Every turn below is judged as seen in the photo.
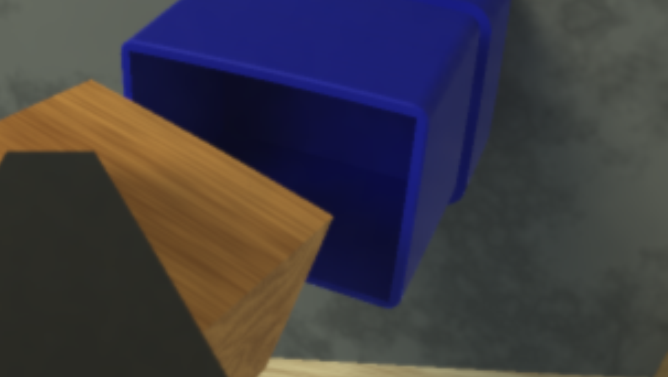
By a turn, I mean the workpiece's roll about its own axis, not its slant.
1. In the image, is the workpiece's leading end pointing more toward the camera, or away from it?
Away

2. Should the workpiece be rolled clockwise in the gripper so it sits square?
No
